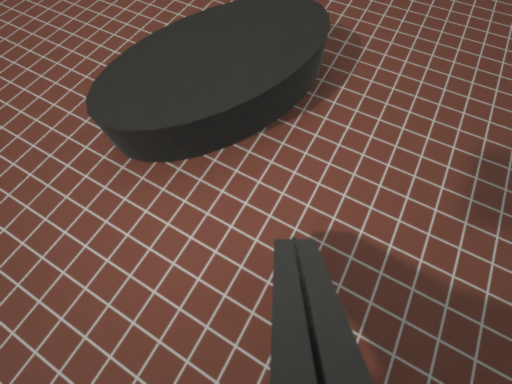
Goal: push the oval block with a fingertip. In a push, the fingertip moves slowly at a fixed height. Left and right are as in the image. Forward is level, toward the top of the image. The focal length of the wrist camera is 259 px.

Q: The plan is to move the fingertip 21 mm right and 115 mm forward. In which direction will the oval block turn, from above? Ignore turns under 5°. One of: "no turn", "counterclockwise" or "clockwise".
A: counterclockwise

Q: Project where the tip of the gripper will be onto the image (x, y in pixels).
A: (321, 25)

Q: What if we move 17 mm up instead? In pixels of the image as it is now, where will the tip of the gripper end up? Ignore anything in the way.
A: (300, 232)

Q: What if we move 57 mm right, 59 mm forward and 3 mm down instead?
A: (415, 111)

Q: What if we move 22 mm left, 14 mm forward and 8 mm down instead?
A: (229, 215)
